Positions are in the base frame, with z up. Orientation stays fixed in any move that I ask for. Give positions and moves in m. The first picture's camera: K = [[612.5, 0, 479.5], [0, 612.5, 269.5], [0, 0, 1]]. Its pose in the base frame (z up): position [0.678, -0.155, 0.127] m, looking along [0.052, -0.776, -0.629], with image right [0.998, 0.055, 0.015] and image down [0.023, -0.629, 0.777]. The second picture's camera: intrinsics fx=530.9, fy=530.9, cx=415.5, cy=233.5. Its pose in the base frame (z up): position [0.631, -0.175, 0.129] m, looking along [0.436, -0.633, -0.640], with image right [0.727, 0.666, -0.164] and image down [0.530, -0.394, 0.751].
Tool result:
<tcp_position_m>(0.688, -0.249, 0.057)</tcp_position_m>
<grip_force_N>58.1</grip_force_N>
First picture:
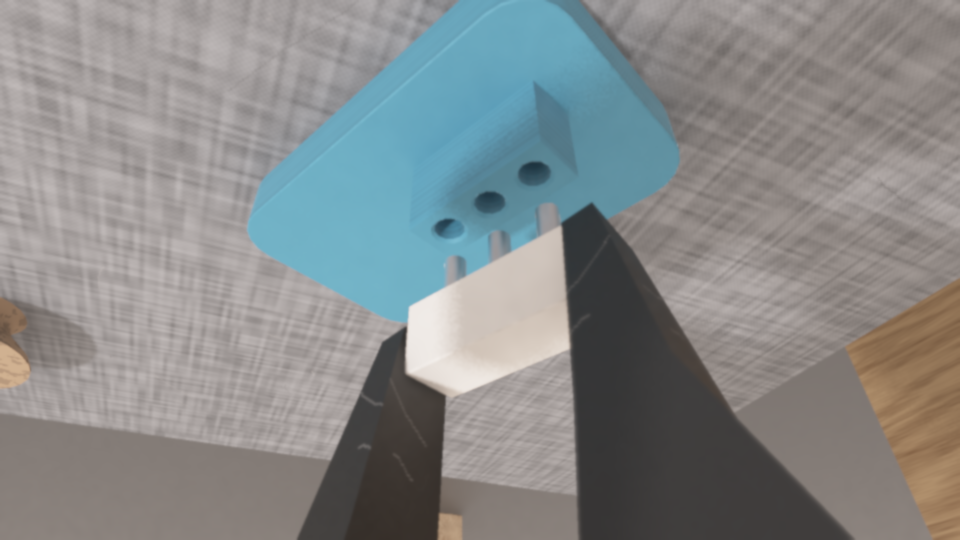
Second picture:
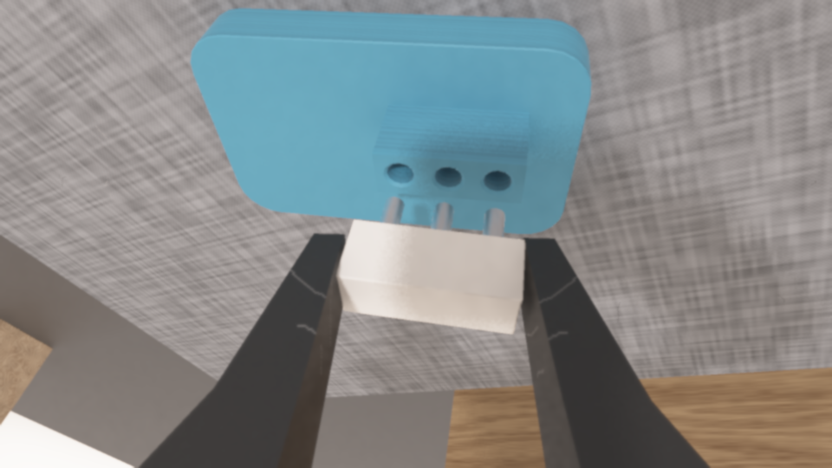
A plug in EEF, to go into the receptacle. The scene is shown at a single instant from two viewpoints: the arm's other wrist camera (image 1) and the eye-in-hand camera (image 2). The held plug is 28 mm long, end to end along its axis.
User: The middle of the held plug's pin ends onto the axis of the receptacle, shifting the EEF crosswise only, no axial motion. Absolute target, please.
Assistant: (0.686, -0.247, 0.057)
